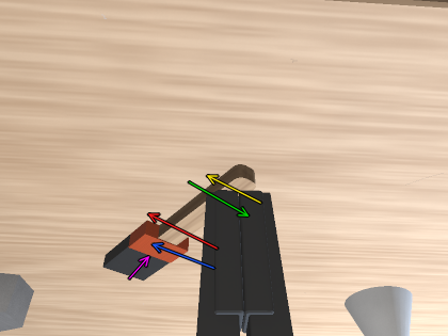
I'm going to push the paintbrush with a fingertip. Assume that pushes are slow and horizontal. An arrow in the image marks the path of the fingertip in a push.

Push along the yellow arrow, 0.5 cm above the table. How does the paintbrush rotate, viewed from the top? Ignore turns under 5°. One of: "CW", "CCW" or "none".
CCW
